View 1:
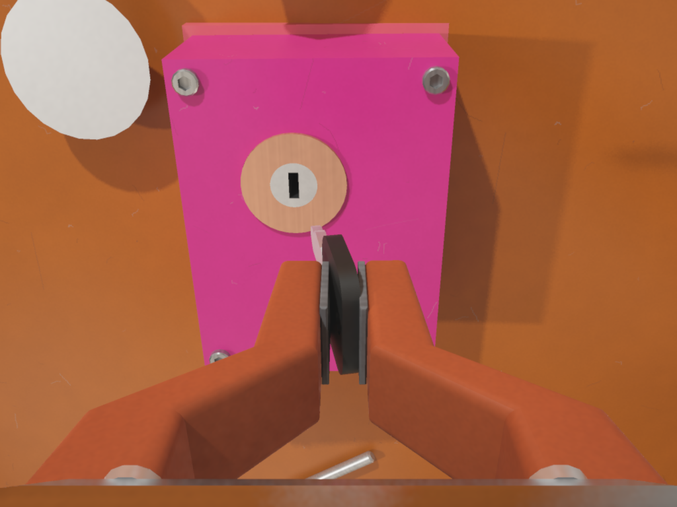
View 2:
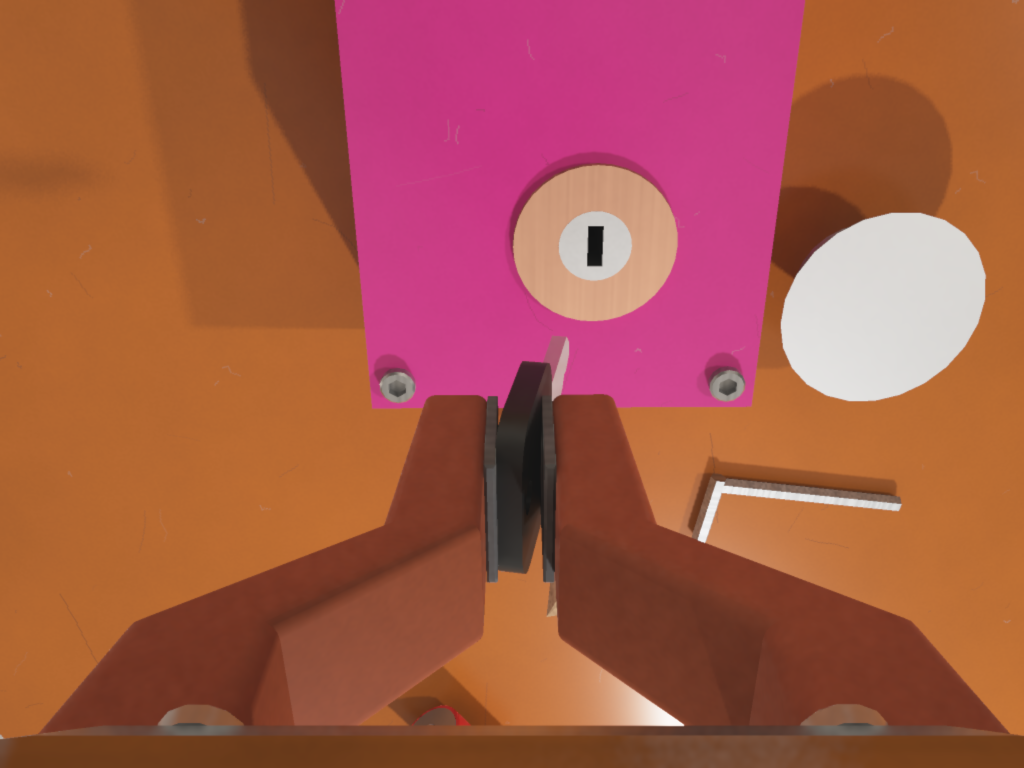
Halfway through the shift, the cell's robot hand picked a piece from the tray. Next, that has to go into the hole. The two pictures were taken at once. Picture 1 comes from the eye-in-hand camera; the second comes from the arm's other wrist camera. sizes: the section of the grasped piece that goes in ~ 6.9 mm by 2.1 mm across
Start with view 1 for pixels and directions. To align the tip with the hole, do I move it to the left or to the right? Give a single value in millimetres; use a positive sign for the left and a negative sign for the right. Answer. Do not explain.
+6.7
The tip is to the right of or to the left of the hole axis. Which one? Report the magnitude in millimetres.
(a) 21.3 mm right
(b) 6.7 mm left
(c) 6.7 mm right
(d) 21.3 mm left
c
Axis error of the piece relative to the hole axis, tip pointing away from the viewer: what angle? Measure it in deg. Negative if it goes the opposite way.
+2
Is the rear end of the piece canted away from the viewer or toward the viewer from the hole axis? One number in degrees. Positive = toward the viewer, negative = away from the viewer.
+2
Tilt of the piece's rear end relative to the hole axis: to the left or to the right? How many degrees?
10 degrees right
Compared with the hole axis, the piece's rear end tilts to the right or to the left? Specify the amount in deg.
10 degrees right
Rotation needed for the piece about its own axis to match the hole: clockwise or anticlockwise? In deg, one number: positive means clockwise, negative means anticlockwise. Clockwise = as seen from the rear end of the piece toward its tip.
0
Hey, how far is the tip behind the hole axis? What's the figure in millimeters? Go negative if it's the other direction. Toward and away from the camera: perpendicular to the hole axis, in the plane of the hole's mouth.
-4.3
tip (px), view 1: (315, 229)
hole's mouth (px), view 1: (293, 185)
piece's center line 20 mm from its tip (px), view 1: (330, 273)
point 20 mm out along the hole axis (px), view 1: (288, 216)
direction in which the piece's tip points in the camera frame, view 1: [-0.17, -0.46, 0.87]
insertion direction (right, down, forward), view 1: [0.01, -0.48, 0.88]
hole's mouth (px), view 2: (595, 246)
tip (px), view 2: (561, 348)
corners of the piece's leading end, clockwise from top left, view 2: (554, 341), (569, 342), (568, 355), (554, 354)
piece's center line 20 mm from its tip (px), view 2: (539, 418)
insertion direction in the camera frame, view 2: [0.01, -0.48, 0.88]
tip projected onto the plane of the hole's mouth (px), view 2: (553, 264)
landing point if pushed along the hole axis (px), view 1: (320, 174)
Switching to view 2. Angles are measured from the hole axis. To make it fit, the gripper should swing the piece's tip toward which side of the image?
Left
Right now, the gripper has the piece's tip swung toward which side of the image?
Right
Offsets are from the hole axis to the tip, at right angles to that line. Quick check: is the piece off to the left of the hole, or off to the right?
It's off to the left.
